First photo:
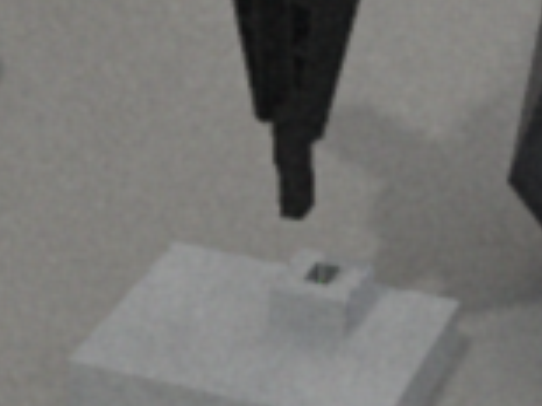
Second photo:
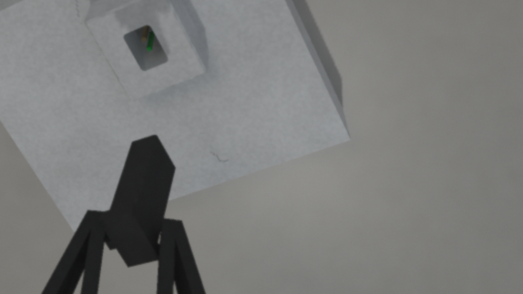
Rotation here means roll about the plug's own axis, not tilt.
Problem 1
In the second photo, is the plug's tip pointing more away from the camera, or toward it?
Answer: away
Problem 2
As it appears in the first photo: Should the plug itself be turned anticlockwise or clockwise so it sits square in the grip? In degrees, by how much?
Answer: 31.7° clockwise
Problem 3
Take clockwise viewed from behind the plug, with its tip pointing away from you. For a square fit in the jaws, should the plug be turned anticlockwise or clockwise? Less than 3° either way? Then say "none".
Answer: clockwise
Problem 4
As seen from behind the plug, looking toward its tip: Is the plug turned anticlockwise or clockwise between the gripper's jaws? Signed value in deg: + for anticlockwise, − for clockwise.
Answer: 31.7
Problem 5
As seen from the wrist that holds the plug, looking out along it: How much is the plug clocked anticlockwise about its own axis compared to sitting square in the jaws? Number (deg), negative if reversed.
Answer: 31.7
